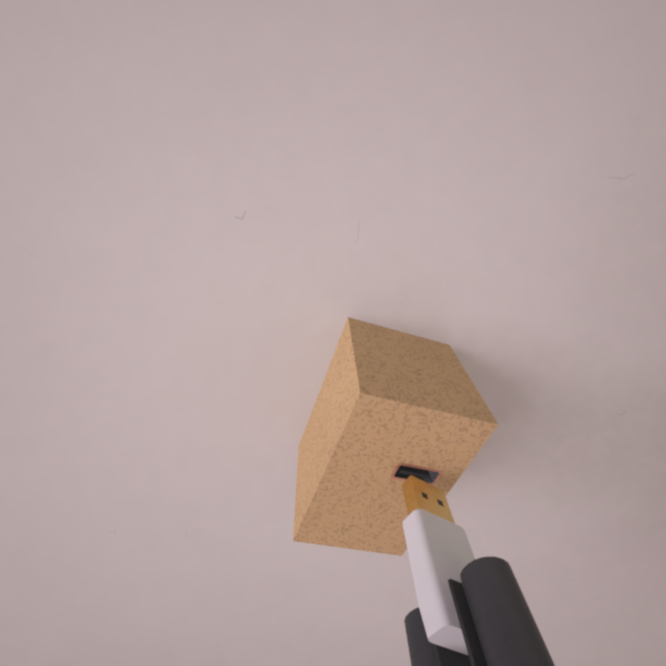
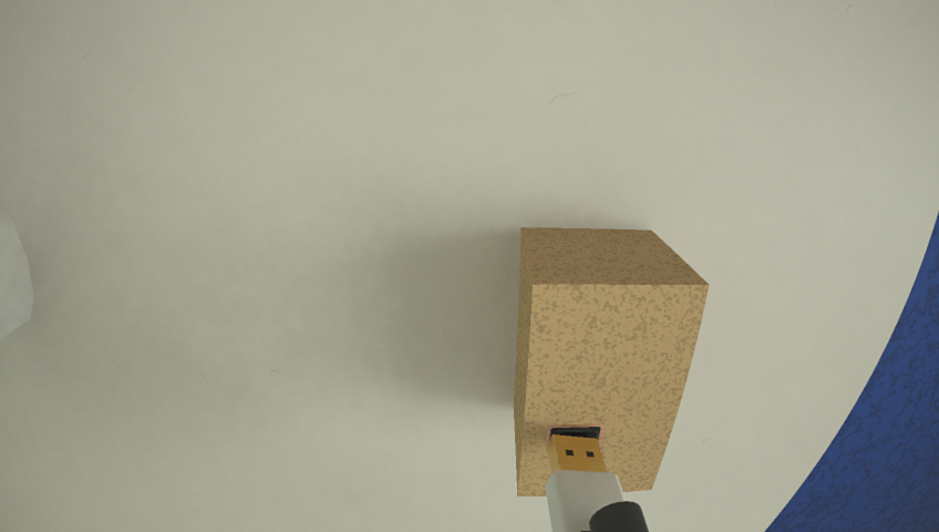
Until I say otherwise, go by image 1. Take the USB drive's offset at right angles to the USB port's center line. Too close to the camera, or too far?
Too far.
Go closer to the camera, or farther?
Closer.
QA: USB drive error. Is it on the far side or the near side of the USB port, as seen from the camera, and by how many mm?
Far side, 1 mm
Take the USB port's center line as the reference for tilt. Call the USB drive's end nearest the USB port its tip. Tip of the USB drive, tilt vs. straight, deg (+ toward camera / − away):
-6°
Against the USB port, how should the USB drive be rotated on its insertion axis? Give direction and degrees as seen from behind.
Anticlockwise 14°
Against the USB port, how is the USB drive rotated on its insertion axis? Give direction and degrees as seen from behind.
Clockwise 14°
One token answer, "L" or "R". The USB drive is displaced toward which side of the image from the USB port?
R
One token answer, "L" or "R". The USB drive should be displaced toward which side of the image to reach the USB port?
L
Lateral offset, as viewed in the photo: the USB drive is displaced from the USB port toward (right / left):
Right
